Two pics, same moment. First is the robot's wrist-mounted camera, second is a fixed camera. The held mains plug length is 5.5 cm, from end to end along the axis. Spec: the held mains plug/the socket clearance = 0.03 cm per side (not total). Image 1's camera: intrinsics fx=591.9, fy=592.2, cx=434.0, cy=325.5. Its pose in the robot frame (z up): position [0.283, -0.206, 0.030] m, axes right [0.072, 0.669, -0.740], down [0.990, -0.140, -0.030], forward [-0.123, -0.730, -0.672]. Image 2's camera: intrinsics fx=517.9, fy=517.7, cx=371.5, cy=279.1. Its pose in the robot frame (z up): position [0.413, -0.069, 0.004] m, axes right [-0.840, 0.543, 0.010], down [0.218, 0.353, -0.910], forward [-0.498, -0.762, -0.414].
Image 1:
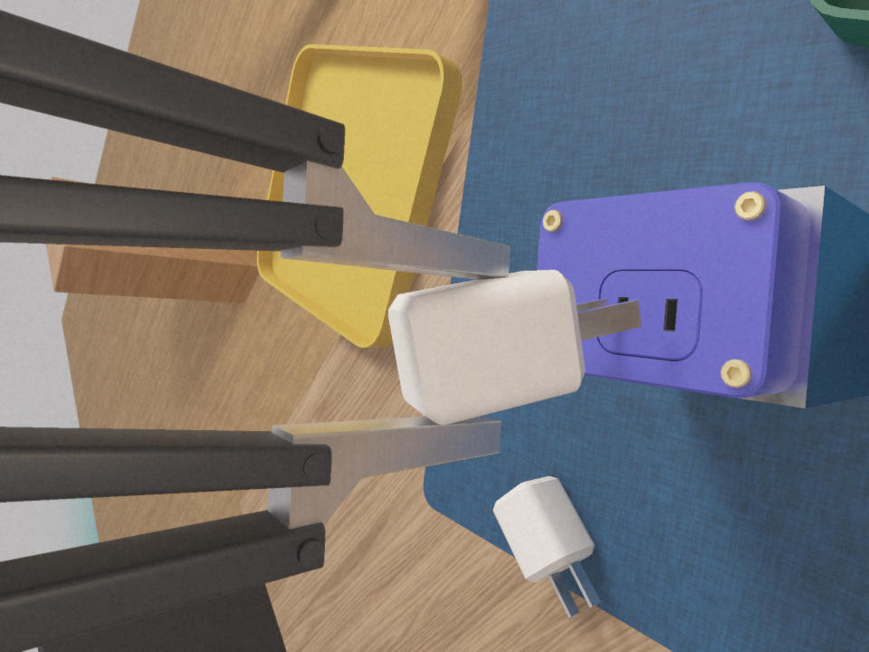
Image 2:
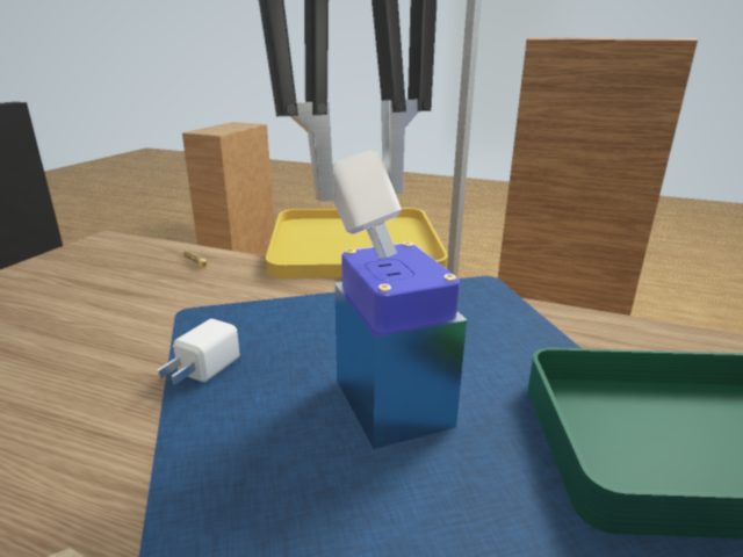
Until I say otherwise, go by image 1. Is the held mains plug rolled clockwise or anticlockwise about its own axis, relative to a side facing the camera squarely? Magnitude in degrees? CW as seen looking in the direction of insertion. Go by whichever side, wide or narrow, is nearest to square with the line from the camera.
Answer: 10 deg clockwise
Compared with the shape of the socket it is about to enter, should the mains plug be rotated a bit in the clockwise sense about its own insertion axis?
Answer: Yes
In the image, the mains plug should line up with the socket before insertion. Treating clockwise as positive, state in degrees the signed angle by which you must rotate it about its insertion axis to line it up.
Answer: +2°
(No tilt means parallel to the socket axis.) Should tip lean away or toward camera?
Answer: away
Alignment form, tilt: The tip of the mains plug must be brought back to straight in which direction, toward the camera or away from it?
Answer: The tip must be brought back 25° away from the camera.
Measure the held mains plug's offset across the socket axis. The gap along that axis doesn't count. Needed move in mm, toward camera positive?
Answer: 3 mm
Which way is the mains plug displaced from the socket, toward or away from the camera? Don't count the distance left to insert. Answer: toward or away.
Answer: away
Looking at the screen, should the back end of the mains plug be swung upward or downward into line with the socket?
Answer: upward
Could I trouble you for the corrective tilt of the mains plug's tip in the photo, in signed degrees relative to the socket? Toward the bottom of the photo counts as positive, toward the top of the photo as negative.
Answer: +15°
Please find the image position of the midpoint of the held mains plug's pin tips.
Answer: [623, 311]
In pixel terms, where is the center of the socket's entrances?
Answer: [645, 313]
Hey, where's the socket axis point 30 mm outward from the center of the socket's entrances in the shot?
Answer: [574, 307]
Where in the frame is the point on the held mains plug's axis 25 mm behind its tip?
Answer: [530, 332]
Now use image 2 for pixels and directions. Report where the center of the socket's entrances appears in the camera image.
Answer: [389, 269]
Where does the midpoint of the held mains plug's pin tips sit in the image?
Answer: [387, 257]
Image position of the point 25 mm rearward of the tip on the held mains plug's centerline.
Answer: [370, 213]
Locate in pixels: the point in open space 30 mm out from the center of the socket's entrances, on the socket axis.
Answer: [390, 215]
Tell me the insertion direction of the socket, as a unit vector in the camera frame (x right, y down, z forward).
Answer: [-0.01, 0.91, 0.41]
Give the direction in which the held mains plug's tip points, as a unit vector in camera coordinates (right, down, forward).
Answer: [0.37, 0.92, 0.09]
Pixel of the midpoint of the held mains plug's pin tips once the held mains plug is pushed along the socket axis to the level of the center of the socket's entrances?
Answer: [387, 267]
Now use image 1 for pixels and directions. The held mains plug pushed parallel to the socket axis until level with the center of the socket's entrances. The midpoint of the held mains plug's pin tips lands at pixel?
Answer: [636, 312]
